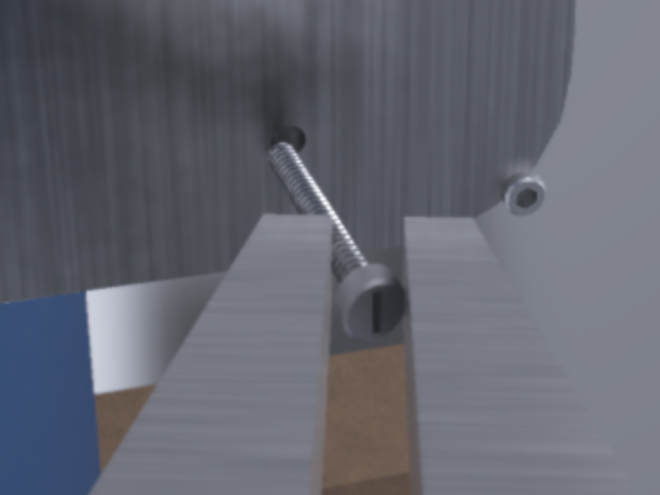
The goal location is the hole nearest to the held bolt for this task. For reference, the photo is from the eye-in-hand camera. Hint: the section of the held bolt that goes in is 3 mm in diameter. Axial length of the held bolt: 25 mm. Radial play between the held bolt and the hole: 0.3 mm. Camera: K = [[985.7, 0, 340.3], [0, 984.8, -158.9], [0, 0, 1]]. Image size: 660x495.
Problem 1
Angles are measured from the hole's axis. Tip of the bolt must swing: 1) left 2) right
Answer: 2
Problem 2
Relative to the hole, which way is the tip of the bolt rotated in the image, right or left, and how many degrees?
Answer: Left, 10 degrees
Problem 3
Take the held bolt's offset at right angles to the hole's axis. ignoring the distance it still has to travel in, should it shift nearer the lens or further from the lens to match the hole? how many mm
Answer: nearer the lens, 1 mm
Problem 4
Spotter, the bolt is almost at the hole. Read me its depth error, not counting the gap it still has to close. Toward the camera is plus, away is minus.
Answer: -1 mm
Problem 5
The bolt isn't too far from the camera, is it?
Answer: Yes, it is.
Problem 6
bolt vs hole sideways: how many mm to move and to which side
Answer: 1 mm, right
